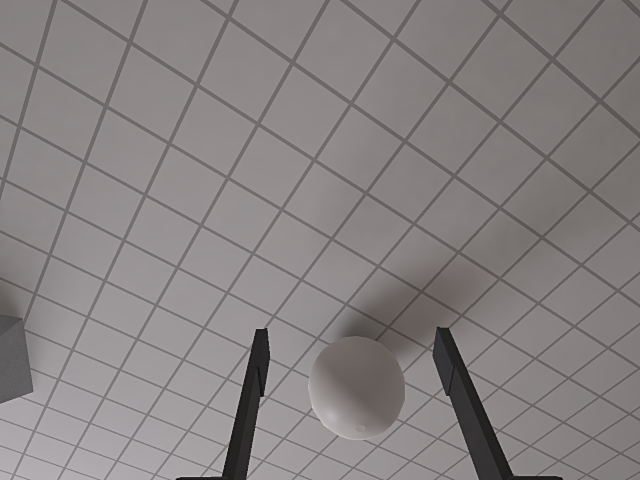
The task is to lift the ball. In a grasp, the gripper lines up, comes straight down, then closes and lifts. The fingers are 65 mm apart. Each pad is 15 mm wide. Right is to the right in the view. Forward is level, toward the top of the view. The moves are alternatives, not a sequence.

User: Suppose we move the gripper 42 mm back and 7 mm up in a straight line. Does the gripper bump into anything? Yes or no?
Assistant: No

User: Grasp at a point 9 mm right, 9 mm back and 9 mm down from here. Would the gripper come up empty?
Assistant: Yes.

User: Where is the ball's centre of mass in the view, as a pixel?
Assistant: (356, 385)

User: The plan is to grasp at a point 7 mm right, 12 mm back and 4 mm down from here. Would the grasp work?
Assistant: No.

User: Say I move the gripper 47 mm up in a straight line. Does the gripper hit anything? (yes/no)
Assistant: no
